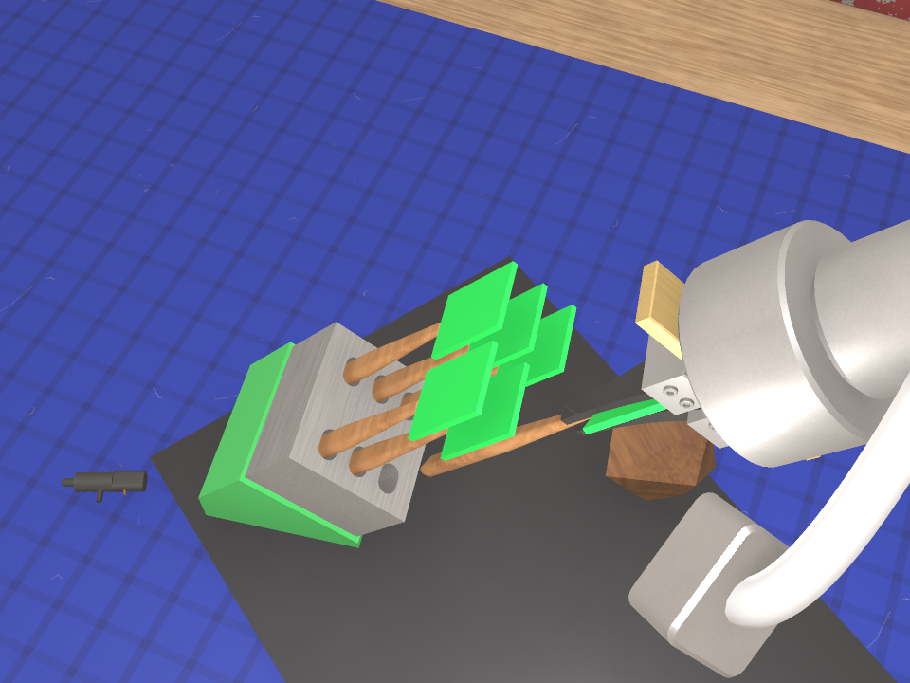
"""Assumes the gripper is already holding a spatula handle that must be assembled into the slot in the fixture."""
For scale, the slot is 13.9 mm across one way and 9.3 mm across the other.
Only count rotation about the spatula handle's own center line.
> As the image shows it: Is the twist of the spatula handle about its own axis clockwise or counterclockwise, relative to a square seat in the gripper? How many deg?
27 degrees clockwise
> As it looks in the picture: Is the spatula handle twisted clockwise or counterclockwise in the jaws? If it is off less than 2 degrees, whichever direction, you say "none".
Clockwise
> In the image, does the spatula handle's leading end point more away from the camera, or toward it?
Away
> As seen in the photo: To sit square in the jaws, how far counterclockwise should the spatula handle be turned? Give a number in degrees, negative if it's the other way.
27
